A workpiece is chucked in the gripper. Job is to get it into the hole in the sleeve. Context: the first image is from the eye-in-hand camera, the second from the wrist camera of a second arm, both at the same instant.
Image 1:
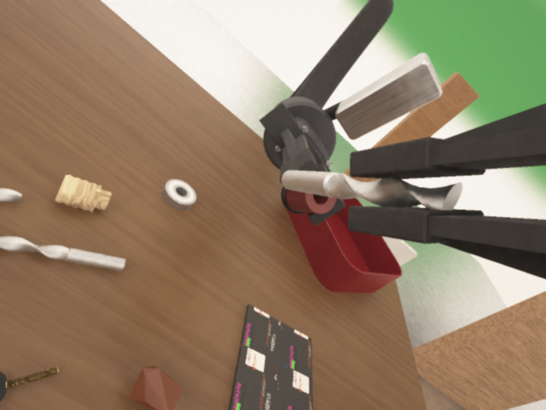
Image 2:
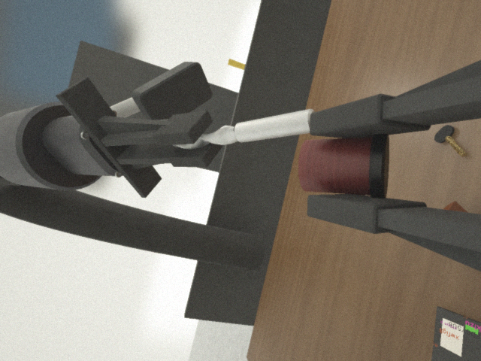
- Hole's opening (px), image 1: (321, 195)
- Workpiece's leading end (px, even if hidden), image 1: (289, 179)
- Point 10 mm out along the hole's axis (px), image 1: (332, 195)
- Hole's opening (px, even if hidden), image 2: (307, 165)
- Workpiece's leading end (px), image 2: (314, 120)
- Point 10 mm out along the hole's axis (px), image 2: (282, 165)
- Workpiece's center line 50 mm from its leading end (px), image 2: (220, 136)
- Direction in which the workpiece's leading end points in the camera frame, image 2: [0.80, -0.03, -0.59]
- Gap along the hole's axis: 0.7 mm
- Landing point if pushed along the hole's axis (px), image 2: (316, 120)
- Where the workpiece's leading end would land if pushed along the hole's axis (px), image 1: (288, 179)
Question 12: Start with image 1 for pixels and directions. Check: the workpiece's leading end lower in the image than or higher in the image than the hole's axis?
Higher
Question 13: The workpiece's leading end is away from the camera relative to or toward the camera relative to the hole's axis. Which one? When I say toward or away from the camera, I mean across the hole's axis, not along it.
Toward
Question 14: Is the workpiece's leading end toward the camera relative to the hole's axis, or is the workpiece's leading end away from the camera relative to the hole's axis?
Toward
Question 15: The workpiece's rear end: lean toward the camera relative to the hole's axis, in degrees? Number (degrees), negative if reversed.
+0.6
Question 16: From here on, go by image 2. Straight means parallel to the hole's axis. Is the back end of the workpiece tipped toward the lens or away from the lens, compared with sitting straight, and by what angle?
Away from the lens, 3.5°
